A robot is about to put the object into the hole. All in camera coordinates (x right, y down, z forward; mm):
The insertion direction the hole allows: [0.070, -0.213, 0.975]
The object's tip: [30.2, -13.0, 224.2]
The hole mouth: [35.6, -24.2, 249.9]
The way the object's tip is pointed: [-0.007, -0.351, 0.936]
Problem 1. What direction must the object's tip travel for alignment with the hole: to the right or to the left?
right
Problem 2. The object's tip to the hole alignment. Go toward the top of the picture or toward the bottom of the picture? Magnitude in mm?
5 mm up
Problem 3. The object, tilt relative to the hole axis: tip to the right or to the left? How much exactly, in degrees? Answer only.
4° left
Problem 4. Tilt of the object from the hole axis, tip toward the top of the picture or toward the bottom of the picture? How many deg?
8° up
